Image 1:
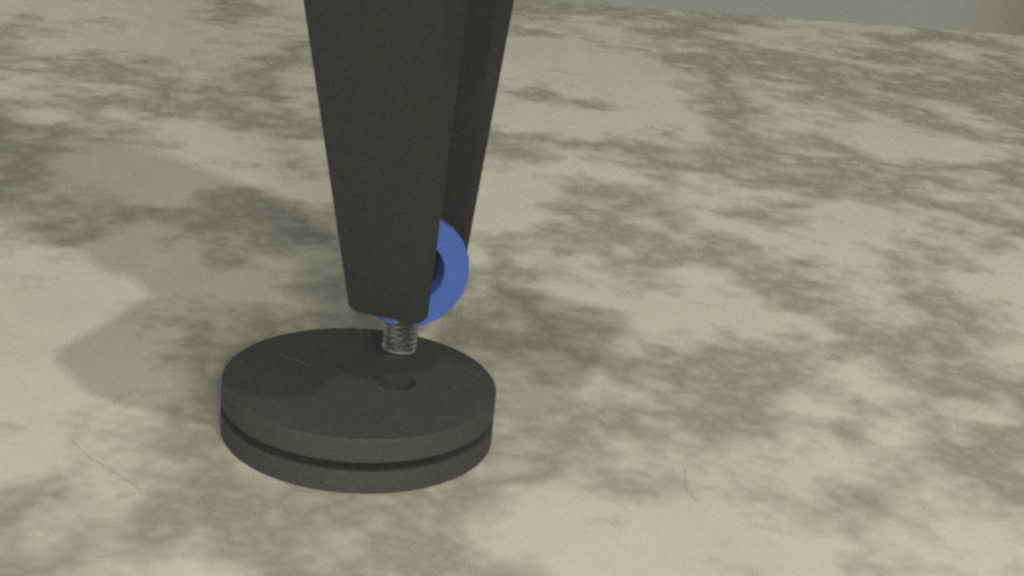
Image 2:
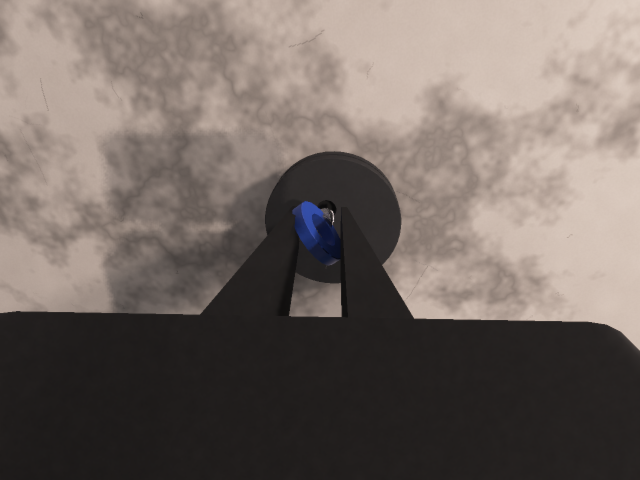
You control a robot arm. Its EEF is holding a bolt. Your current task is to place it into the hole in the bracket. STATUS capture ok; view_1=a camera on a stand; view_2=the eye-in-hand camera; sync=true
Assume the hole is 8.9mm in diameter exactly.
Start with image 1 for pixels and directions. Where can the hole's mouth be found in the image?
(396, 381)
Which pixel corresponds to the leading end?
(398, 348)
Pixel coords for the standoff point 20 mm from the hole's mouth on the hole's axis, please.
(402, 300)
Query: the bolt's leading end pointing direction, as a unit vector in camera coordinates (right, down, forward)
[-0.17, 0.94, 0.28]
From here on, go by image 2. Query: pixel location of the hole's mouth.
(326, 209)
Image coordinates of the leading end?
(325, 216)
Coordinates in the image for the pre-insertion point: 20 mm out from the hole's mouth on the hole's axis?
(323, 227)
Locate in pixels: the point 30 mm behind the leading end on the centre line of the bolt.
(313, 243)
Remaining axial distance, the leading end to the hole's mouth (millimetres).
8 mm
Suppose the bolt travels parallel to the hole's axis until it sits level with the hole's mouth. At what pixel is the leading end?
(326, 209)
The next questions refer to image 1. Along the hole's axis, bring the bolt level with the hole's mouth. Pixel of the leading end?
(396, 382)
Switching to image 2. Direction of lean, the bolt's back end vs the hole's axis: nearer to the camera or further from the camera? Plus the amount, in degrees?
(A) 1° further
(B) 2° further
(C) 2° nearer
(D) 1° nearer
C
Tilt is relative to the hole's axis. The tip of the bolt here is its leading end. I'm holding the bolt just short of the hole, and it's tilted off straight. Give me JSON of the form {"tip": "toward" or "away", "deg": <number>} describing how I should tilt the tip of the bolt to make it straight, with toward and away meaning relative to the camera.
{"tip": "toward", "deg": 2}
